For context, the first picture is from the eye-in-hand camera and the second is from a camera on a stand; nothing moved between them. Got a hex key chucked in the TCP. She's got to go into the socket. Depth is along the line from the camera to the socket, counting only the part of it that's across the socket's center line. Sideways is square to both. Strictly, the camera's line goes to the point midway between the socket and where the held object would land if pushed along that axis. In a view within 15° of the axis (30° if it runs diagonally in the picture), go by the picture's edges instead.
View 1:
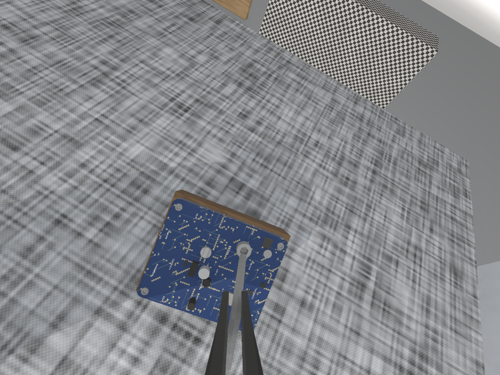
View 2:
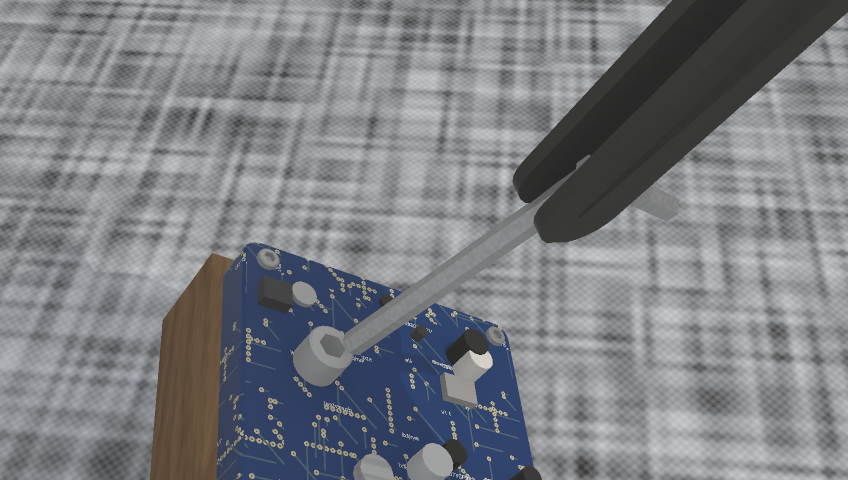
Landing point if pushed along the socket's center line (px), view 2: (347, 348)
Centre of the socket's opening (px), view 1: (244, 251)
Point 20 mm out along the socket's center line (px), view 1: (246, 260)
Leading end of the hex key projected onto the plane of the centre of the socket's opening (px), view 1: (242, 256)
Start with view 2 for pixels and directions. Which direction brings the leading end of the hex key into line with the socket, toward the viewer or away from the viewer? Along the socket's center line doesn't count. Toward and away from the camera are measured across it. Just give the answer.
Toward
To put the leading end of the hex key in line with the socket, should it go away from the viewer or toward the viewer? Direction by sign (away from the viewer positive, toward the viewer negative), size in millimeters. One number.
-2.3
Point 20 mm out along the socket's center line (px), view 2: (384, 289)
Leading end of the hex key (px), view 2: (351, 344)
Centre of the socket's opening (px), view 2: (332, 345)
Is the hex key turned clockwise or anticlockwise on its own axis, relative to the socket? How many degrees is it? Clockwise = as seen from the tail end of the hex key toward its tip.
Anticlockwise, 11.9°
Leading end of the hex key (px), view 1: (242, 256)
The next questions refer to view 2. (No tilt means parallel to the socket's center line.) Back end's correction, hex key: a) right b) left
b
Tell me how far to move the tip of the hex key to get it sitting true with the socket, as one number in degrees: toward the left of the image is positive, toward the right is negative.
-9.2°
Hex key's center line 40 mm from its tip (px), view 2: (489, 248)
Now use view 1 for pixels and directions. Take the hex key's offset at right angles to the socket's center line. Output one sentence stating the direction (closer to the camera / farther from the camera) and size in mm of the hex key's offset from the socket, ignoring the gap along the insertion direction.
The hex key is 3.1 mm farther from the camera.
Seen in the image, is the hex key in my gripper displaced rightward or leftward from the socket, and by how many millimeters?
Leftward, 1.7 mm
